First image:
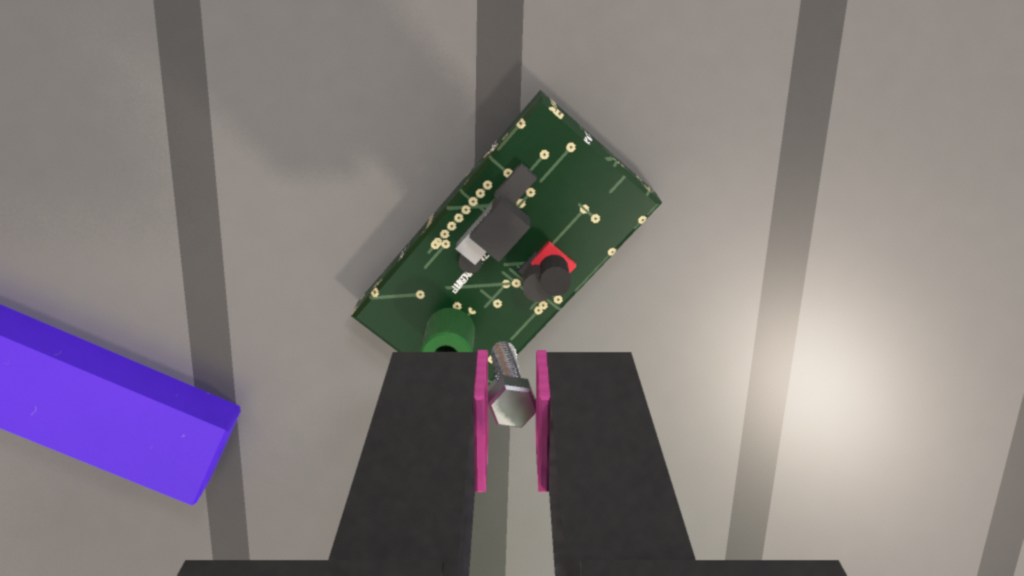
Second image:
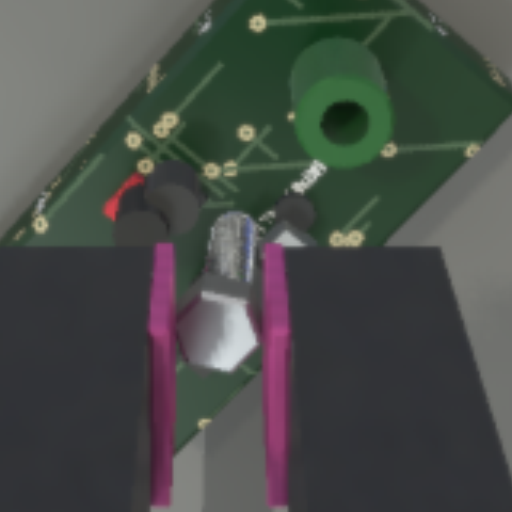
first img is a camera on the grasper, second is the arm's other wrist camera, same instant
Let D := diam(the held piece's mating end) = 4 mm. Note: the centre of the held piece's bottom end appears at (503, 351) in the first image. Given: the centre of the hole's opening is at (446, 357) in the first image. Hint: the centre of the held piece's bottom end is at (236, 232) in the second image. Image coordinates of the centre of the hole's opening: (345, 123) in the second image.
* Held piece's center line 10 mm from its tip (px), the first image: (508, 379)
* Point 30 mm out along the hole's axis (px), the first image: (431, 445)
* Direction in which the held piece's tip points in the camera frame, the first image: [-0.09, -0.34, 0.94]
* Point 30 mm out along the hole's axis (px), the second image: (375, 262)
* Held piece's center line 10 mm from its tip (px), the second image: (226, 282)
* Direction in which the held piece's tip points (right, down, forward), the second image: [0.09, -0.34, 0.94]
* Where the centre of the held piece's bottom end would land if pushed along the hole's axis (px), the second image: (234, 183)
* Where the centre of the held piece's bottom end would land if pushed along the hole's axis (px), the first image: (503, 325)
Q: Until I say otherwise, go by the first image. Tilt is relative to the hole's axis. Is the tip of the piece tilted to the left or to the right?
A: The tip is tilted to the left.
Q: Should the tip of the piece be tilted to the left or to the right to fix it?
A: The tip should be tilted to the right.
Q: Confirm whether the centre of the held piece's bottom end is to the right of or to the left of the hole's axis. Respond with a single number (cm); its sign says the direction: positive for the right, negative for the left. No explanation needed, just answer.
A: 0.9
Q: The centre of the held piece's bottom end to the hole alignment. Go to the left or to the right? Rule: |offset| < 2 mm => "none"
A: Left
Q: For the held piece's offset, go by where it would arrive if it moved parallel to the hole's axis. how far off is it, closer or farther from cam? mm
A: closer, 7 mm
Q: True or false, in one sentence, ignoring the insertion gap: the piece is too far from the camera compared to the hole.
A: False, it is not too far from the camera.
